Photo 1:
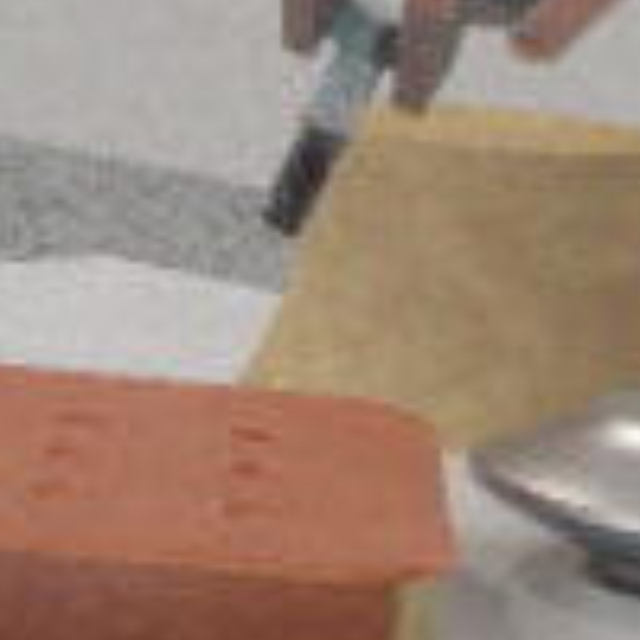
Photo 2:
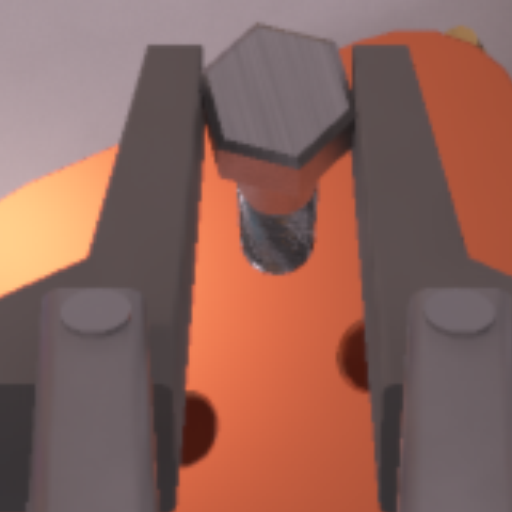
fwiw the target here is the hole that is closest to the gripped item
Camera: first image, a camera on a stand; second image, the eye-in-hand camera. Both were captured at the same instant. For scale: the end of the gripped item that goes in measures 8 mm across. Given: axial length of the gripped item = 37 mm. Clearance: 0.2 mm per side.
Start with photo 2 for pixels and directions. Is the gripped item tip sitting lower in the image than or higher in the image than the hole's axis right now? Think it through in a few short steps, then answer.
Tip at (277,240), hole at (374,354)
Gap along the axis ≈ 30.3 mm
Pushed straight in, it lands at (370,321)
Its miss has a component of 32.9 px up in the image
Scale that way ≈ 8.23 px/mm
Offset = 32.9 / 8.23 = 4.0 mm
Answer: Higher

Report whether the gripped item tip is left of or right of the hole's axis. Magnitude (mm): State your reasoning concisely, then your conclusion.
Tip at (277,240), hole at (374,354)
Gap along the axis ≈ 30.3 mm
Pushed straight in, it lands at (370,321)
Its miss has a component of 2.5 px left
Scale that way ≈ 7.99 px/mm
Offset = 2.5 / 7.99 = 0.3 mm
Answer: 0.3 mm left

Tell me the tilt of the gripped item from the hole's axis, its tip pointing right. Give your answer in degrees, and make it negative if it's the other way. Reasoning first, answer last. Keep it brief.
Tip at (277,240)
30 mm back along its center line: (277,123)
If it were straight, that would be at (154,133)
The difference has a component of 115.0 px right
At about 10.39 px/mm, that's 115.0 / 10.39 = 11.1 mm
Its back end leans asin(11.1 / 30) = 22° that way, so its tip points left
Answer: -22

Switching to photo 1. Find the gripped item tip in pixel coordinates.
(276,228)

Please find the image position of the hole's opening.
(254,434)

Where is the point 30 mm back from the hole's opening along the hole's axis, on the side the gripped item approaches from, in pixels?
(271,233)

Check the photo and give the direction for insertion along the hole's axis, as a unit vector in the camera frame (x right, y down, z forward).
[-0.08, 0.99, 0.07]

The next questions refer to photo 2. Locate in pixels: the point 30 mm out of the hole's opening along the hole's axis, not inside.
(281,277)

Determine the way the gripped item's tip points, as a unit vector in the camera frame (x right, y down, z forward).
[0.00, 0.49, 0.87]

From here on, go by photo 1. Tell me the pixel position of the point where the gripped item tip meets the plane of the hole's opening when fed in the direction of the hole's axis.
(259,430)

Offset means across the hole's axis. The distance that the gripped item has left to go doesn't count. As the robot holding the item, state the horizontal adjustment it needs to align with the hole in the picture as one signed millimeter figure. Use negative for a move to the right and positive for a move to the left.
+0.7 mm

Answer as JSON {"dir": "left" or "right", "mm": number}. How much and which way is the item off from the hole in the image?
{"dir": "right", "mm": 0.7}
